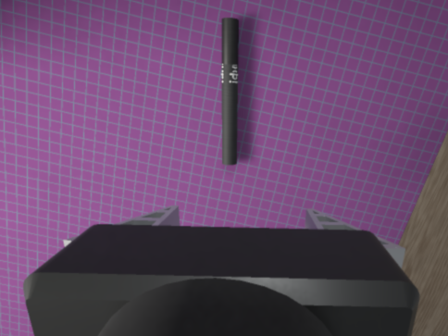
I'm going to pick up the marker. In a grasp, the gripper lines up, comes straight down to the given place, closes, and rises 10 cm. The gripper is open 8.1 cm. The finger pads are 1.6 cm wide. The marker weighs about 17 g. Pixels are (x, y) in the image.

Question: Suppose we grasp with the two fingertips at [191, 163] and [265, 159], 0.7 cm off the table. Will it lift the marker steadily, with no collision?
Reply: Yes
